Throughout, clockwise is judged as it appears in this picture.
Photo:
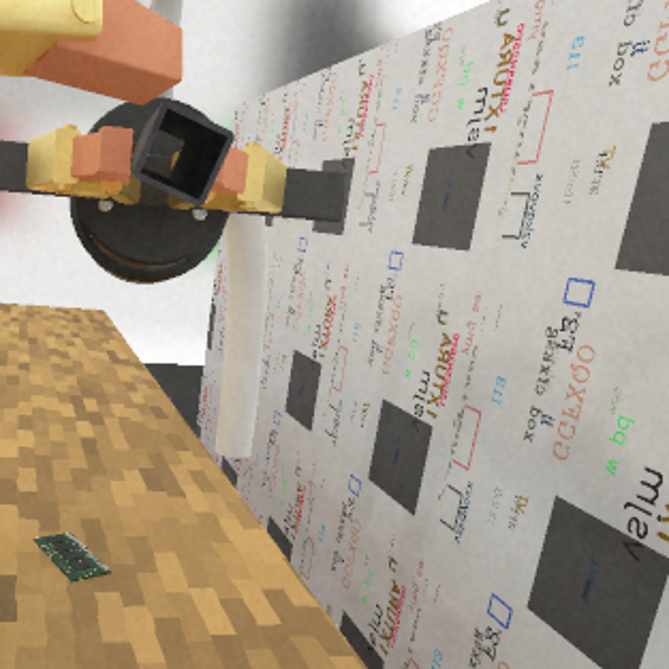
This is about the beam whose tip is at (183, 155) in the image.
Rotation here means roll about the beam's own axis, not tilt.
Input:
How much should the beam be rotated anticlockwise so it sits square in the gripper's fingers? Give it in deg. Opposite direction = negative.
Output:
18.8
